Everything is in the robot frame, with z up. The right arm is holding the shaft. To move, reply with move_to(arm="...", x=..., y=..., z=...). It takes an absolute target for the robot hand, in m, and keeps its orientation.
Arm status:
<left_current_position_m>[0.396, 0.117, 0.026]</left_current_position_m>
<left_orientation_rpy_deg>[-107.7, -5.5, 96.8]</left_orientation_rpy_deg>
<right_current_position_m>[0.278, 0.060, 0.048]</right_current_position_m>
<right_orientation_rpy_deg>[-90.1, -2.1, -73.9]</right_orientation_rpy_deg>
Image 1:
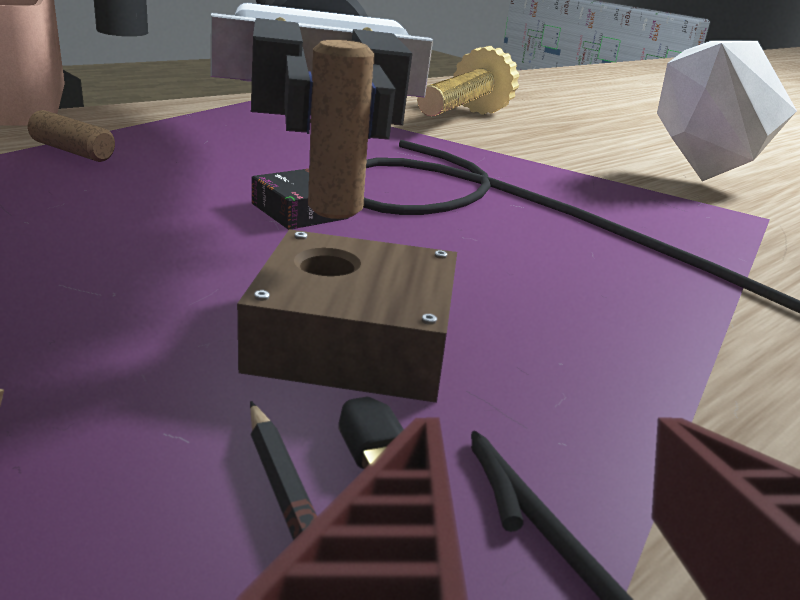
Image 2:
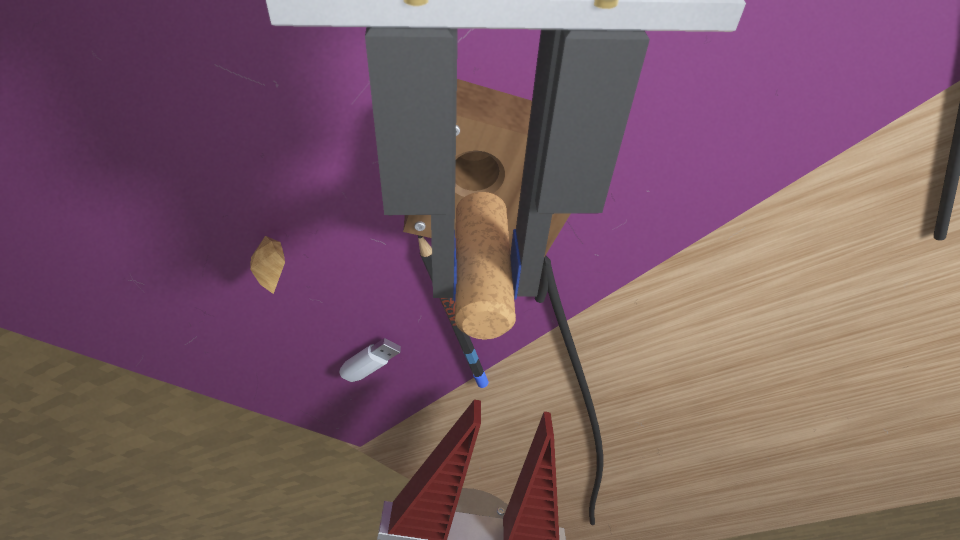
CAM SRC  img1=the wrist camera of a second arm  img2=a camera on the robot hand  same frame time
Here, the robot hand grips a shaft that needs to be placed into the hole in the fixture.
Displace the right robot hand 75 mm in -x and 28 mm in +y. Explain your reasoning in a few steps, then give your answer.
Now at [0.278, 0.060, 0.048]
Move by [-0.075, 0.028, 0.000]
x: 0.278 - 0.075 = 0.203
y: 0.060 + 0.028 = 0.088
z: 0.048 + 0.000 = 0.048
Final answer: move_to(arm="right", x=0.203, y=0.088, z=0.048)

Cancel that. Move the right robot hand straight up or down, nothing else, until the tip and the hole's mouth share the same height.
move_to(arm="right", x=0.278, y=0.060, z=0.030)

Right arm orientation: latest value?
[-90.1, -2.1, -73.9]
